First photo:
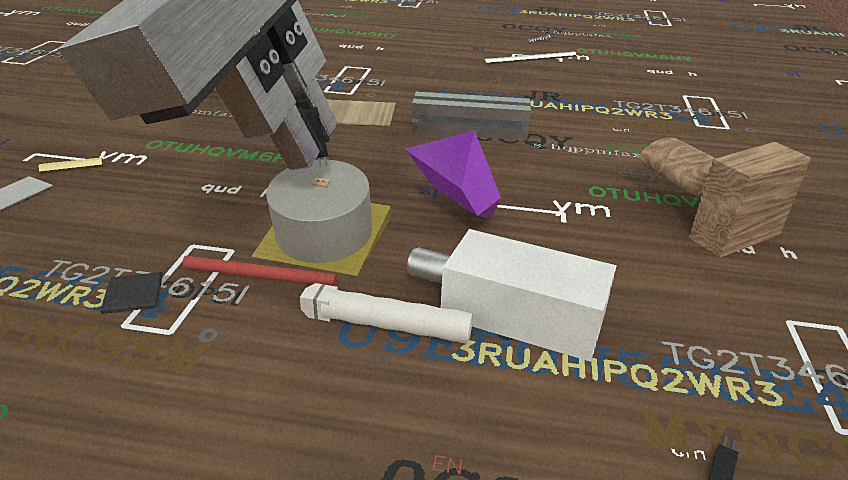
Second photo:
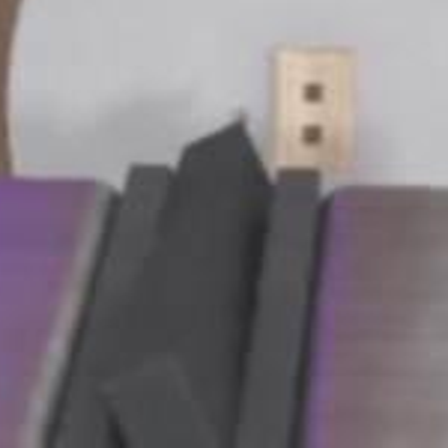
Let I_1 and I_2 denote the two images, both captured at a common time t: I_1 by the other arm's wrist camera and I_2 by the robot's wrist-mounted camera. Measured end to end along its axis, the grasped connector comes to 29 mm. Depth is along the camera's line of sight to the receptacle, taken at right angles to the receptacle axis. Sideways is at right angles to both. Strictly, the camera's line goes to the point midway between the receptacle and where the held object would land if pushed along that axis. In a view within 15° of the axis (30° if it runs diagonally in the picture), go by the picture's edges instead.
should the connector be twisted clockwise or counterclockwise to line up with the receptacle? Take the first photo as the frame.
clockwise
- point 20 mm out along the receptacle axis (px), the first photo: (315, 143)
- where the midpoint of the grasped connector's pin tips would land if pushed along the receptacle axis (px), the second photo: (268, 94)
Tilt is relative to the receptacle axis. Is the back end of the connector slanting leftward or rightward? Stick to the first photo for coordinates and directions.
It slants leftward.
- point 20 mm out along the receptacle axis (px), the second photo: (255, 258)
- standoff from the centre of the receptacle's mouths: 6.4 mm
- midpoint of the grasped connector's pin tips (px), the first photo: (323, 166)
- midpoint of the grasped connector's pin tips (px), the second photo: (250, 133)
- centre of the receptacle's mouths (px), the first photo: (320, 180)
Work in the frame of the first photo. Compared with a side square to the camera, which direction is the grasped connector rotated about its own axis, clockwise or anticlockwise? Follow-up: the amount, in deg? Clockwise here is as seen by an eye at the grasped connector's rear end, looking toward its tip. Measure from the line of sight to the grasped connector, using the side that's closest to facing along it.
Unclear from this view: probably between 10° clockwise and 45° anticlockwise. I'd look again from closer, or from another side.
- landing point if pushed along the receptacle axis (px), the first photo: (325, 177)
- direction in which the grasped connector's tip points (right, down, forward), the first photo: [0.09, 0.73, 0.68]
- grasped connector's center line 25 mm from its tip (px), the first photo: (312, 118)
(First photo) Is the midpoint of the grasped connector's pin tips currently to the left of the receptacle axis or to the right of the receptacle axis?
right
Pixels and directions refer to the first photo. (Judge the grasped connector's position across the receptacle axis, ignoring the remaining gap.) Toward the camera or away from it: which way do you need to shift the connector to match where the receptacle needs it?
Toward
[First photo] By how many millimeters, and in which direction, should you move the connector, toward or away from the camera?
1.9 mm toward the camera
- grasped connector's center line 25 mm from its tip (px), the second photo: (180, 382)
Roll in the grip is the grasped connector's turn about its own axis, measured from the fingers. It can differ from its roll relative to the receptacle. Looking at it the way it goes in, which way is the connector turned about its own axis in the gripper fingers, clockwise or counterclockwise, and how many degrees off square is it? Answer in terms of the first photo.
27° counterclockwise
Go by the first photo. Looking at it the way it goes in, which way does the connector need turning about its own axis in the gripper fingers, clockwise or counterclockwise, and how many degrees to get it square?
27° clockwise
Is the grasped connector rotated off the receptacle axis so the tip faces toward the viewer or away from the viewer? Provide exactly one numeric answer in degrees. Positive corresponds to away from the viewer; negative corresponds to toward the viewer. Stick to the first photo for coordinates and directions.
1
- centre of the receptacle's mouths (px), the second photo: (311, 115)
